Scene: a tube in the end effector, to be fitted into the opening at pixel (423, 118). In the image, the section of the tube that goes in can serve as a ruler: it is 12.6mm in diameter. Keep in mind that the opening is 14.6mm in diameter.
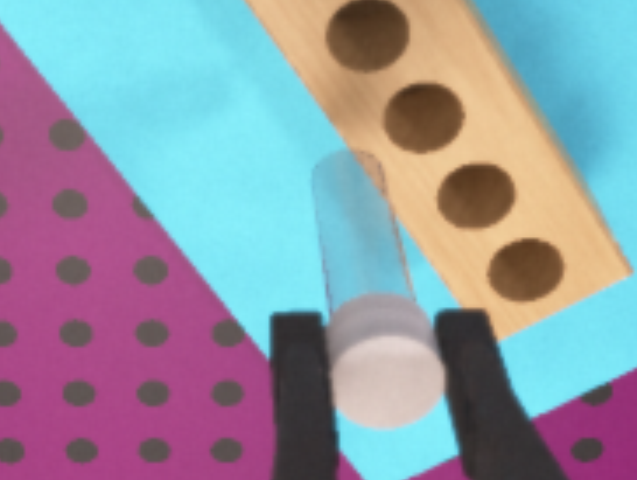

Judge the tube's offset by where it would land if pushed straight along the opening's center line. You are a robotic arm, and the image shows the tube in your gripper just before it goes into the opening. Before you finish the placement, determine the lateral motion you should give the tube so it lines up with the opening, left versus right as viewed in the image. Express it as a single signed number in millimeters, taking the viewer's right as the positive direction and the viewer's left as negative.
+15.3 mm
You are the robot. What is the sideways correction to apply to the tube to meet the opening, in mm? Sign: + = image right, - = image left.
+15.3 mm
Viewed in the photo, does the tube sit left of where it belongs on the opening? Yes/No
Yes
